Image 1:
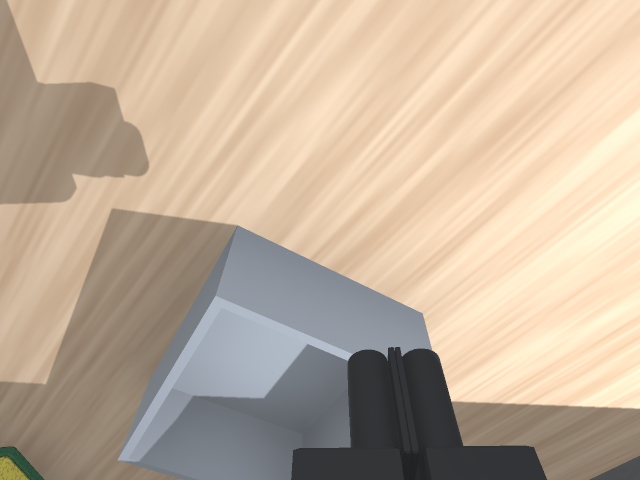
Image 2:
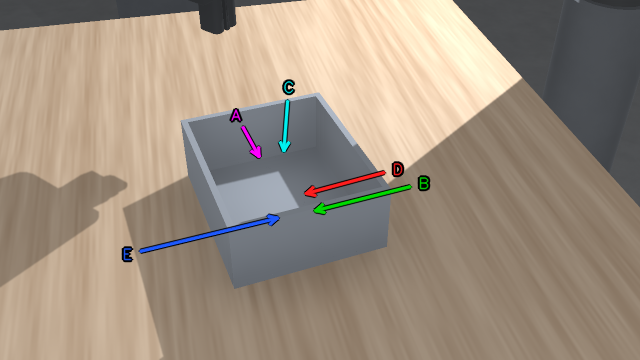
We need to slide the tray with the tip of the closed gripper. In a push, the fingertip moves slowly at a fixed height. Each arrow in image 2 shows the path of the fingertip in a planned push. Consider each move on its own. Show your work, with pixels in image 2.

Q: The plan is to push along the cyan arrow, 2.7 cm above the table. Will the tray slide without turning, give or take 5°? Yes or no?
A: Center of mass: [280, 188]
Path: [287, 101] to [283, 150]
Looking along the push, its line passes 0.1 cm left of the center of mass.
That leaves almost no lever to turn it.
Answer: Yes

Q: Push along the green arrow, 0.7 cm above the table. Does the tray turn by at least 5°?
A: Center of mass: [280, 188]
Path: [409, 186] to [315, 210]
Looking along the push, its line passes 1.7 cm left of the center of mass.
Pushing on the left turns it clockwise.
Answer: Yes.
